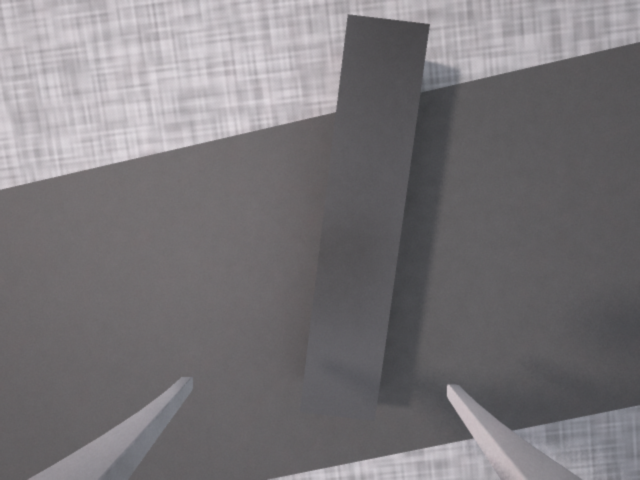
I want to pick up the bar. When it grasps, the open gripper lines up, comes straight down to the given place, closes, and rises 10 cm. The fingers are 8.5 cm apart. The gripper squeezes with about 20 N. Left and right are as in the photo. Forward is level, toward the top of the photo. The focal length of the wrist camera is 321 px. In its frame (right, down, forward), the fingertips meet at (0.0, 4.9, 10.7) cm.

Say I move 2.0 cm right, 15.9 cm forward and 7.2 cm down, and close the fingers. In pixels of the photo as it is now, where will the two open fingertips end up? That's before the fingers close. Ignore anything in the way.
(277, 19) and (440, 21)

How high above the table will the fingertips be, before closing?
1.1 cm

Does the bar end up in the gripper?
No.
